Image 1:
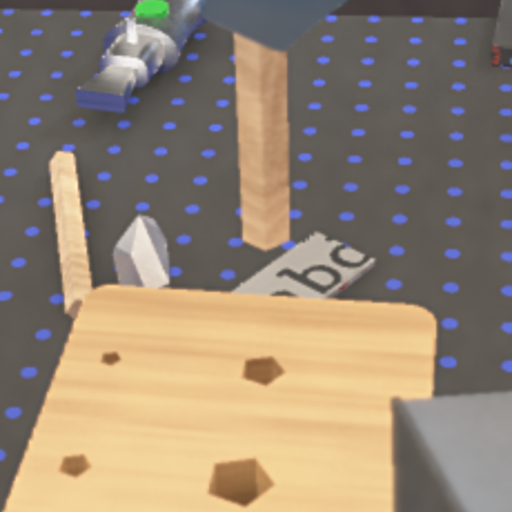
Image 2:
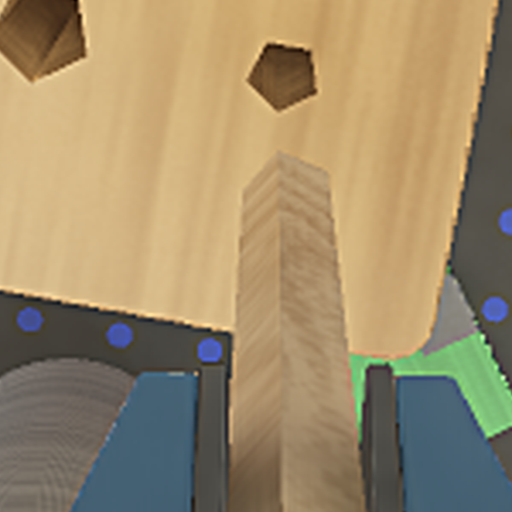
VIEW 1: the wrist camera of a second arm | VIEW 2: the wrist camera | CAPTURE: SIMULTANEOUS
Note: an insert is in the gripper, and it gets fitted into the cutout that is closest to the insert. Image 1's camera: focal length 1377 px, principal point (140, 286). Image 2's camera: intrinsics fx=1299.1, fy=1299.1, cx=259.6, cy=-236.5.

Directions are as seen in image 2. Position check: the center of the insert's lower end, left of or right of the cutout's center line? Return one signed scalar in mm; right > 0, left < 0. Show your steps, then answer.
Tip at (288, 194), cutout at (283, 75)
Gap along the axis ≈ 27.1 mm
Pushed straight in, it lands at (285, 89)
Its miss has a component of 1.1 px right
Scale that way ≈ 9.92 px/mm
Offset = 1.1 / 9.92 = 0.1 mm
=> 0.1
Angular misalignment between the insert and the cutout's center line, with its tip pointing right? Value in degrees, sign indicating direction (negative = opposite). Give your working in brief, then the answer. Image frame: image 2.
Tip at (288, 194)
30 mm back along its center line: (294, 400)
If it were straight, that would be at (294, 400)
The difference has a component of 0.0 px right
At about 17.56 px/mm, that's 0.0 / 17.56 = 0.0 mm
Its rear end leans asin(0.0 / 30) = 0° that way
=> 0
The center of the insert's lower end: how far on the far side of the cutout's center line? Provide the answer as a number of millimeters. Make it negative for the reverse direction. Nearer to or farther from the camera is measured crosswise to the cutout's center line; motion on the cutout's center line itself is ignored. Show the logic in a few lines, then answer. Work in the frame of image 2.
Image 2: tip at (288, 194), cutout at (283, 75)
Image 1: tip at (266, 236), cutout at (262, 370)
Let g be the gap along the axis, d the offset away from image 2's camera, and s the offset to the right in image 2
s ≈ 0.1 mm
In image 2 it looks 9.2 mm out along the axis: 0.29 g + 0.96 d = 9.2
In image 1 it looks 20.3 mm out along the axis: 0.74 g + 0.03 d + 0.67 s = 20.3
Solving: g = 27.3 mm, d = 1.3 mm
=> 1.3
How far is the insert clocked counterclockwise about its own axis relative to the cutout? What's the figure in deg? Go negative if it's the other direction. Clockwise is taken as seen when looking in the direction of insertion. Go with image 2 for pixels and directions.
-13
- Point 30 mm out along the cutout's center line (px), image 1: (257, 221)
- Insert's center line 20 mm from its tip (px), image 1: (263, 123)
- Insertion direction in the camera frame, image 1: [0.08, 0.78, 0.62]
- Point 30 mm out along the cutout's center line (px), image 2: (287, 191)
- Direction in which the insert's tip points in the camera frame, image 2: [0.01, -0.06, 1.00]
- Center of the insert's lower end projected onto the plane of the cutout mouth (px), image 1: (270, 369)
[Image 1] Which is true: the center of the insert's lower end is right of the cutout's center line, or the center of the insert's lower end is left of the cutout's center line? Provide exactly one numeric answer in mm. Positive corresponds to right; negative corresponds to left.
1.3
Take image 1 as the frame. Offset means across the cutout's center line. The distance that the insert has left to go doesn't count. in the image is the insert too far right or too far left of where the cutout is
too far right
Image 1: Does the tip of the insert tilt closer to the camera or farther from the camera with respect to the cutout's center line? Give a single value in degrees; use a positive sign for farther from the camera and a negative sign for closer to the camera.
0
